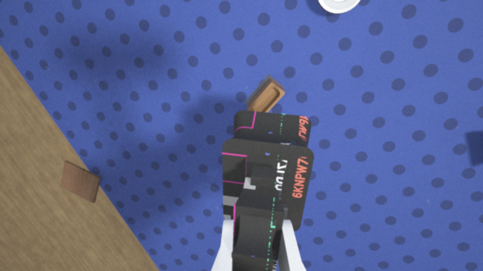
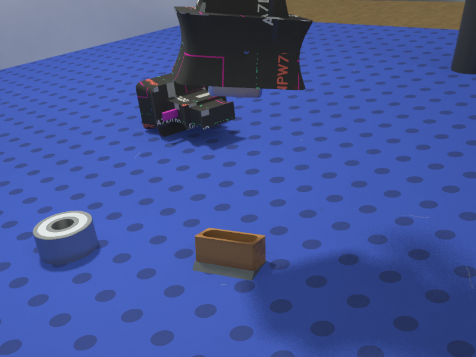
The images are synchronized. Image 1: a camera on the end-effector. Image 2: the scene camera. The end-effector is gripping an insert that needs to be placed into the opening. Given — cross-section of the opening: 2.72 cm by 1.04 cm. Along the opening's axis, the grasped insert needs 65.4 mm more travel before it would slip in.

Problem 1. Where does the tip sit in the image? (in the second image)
[234, 95]
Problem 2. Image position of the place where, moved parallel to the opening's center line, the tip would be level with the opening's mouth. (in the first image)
[265, 106]
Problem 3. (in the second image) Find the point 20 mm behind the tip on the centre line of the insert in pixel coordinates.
[238, 49]
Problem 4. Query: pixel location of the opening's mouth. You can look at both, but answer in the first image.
[265, 102]
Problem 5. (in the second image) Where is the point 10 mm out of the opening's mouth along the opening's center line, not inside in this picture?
[229, 215]
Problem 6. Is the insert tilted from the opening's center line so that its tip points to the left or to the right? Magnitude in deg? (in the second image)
6° left
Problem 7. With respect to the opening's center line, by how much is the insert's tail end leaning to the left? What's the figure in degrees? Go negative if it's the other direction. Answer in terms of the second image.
-6
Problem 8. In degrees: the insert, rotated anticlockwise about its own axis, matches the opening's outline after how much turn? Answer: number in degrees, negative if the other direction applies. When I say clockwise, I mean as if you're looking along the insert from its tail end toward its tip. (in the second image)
-36
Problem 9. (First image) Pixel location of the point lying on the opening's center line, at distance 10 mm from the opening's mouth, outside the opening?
[266, 106]
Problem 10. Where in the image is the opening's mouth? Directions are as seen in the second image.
[229, 235]
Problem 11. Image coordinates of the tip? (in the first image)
[269, 148]
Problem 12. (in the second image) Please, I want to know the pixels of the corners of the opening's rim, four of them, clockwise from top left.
[199, 235], [210, 229], [260, 236], [251, 243]
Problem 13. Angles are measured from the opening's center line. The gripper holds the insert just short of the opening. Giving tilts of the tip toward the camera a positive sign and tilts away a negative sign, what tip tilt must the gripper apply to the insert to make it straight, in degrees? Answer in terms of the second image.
+6°
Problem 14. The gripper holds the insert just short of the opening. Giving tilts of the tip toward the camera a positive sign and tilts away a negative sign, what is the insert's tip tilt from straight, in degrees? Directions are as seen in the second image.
-6°
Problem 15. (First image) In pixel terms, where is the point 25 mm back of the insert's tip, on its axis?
[265, 175]
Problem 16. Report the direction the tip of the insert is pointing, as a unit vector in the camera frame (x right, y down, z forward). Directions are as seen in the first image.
[0.17, -0.52, 0.84]
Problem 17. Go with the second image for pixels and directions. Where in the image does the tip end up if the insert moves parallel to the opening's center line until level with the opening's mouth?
[238, 234]
